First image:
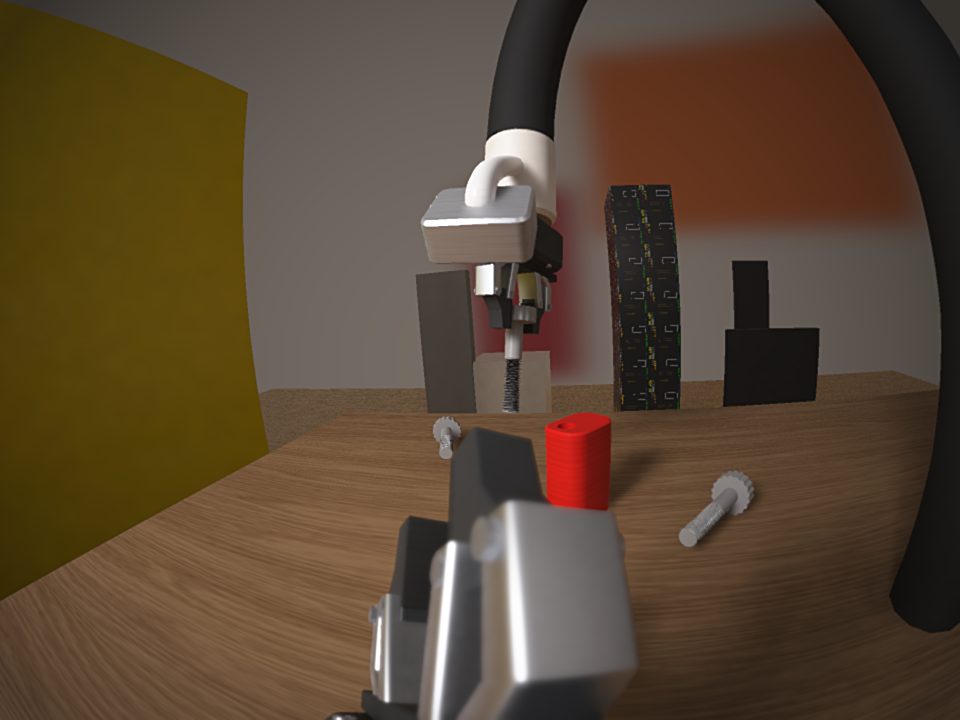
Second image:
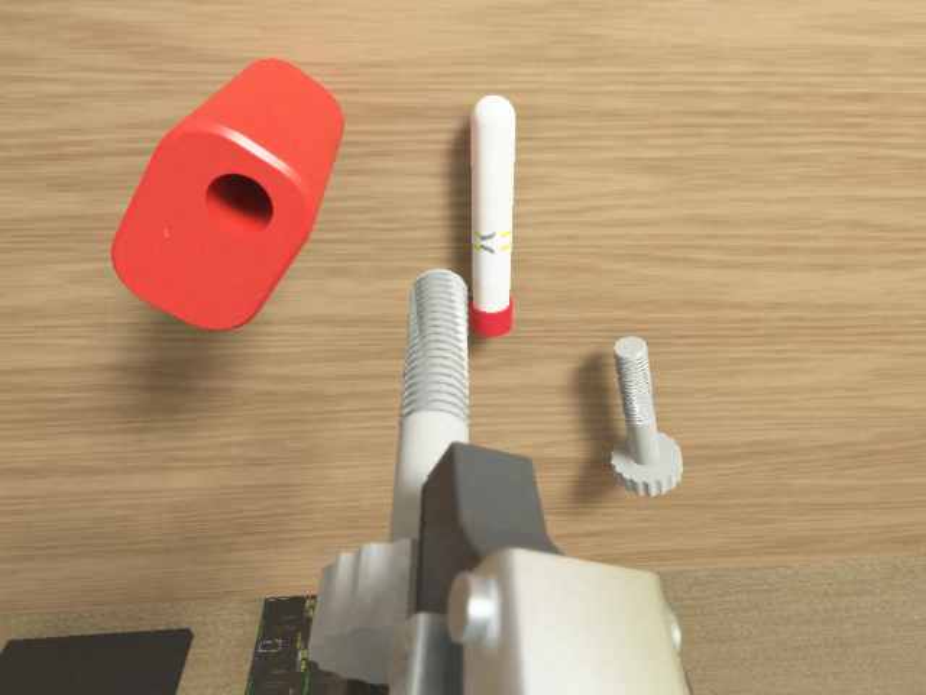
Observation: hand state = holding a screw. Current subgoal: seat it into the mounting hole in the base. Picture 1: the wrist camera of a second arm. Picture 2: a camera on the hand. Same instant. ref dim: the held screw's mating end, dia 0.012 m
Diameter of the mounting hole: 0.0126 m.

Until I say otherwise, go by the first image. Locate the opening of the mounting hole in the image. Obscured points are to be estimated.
(567, 426)

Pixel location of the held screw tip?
(510, 411)

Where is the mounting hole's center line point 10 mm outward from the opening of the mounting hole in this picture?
(566, 410)

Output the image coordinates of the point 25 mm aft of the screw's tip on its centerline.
(512, 374)

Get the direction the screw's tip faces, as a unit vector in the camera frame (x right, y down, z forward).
[-0.04, 1.00, -0.01]

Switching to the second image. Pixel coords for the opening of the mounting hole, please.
(239, 205)

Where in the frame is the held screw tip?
(439, 289)

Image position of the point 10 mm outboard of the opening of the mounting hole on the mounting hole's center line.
(226, 227)

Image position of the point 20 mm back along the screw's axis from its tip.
(436, 361)

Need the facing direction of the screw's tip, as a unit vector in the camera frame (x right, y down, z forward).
[0.00, -0.73, 0.68]

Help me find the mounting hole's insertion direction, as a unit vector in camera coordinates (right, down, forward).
[-0.08, -0.59, 0.80]

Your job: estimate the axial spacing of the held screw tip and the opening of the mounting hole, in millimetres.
4.6

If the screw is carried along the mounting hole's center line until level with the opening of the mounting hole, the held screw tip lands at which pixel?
(438, 279)

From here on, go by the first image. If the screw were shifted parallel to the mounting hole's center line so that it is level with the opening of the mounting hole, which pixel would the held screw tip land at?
(511, 418)

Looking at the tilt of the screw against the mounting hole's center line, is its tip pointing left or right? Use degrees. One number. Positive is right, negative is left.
-5

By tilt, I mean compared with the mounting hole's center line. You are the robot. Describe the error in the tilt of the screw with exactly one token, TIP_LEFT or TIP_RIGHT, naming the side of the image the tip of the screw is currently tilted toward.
TIP_LEFT

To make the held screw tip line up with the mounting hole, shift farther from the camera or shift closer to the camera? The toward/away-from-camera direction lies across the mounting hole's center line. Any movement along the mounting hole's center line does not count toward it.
closer

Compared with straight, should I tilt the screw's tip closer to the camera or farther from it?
Farther from the camera.

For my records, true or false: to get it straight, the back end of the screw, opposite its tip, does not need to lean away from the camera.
True
